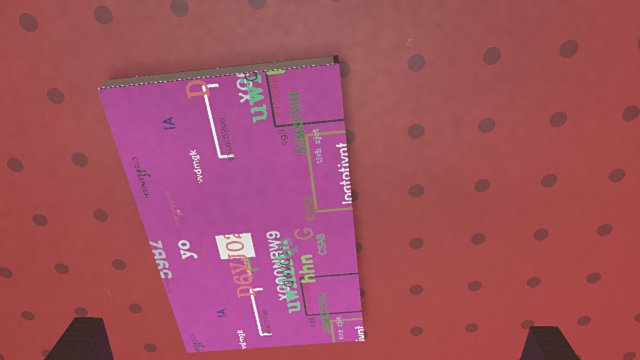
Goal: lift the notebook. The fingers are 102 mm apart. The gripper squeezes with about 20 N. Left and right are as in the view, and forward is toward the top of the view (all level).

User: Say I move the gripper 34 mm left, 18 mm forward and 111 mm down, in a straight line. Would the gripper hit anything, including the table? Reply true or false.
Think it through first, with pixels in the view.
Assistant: Path of the gripper's tip: [316, 346] to [240, 113]
Height above the table: 107 mm to -4 mm
After 101 mm, a finger hits the notebook at [122, 149].
Answer: true
